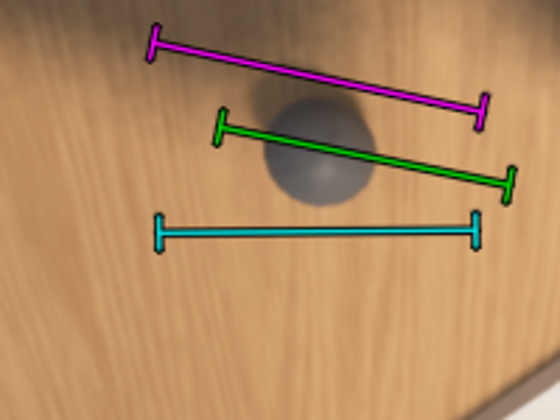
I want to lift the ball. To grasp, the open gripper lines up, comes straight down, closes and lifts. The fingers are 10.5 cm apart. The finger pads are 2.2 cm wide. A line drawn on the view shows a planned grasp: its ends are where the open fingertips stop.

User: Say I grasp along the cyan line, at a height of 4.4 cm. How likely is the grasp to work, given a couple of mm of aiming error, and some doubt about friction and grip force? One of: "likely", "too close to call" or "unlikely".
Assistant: unlikely
